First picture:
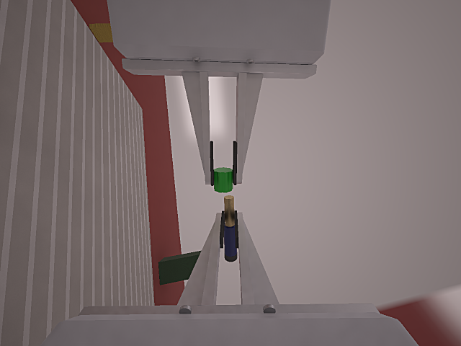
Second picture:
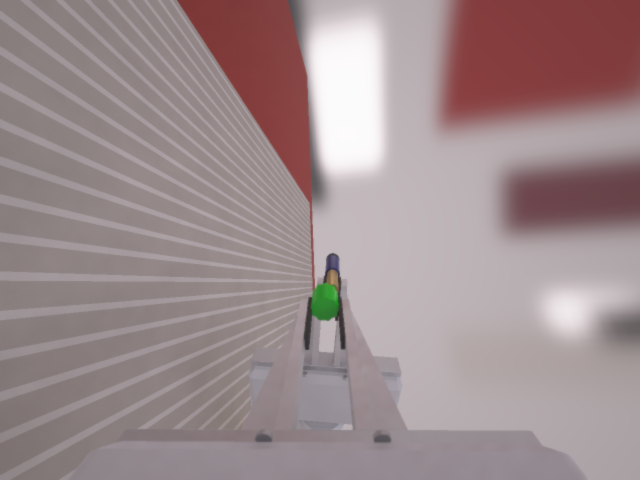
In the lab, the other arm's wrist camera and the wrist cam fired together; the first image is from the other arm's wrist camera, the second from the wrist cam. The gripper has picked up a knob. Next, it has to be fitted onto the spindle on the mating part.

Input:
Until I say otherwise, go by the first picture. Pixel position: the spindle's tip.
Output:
[228, 197]
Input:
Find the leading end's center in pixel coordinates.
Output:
[223, 189]
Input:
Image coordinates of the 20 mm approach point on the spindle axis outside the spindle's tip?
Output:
[228, 174]
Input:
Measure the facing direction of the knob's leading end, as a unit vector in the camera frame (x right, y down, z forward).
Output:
[-0.01, 0.96, 0.28]
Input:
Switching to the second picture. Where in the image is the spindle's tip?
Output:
[332, 290]
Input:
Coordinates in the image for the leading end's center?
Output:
[324, 293]
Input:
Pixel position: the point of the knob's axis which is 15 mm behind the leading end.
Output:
[324, 307]
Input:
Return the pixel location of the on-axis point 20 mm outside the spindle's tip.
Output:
[331, 305]
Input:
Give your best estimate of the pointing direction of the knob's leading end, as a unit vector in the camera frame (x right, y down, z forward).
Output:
[0.02, -0.33, 0.94]
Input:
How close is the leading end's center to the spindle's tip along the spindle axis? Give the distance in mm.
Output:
6.9 mm
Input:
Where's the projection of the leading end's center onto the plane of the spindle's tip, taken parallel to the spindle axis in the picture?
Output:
[325, 288]
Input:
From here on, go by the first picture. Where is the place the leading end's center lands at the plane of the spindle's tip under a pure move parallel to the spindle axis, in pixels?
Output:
[223, 197]
